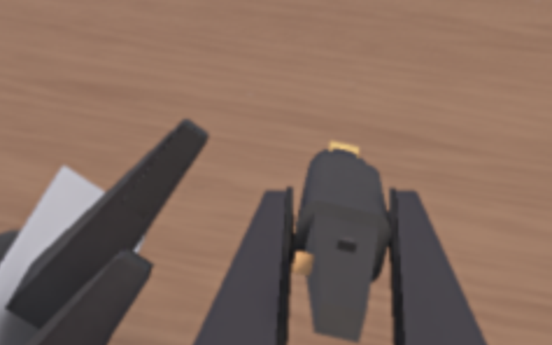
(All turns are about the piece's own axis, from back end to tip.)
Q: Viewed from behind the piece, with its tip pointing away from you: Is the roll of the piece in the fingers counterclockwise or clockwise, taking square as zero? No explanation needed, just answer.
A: Clockwise

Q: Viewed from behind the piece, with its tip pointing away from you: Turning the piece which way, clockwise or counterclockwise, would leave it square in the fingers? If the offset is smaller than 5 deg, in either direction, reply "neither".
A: Counterclockwise

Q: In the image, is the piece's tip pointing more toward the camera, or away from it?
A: Away
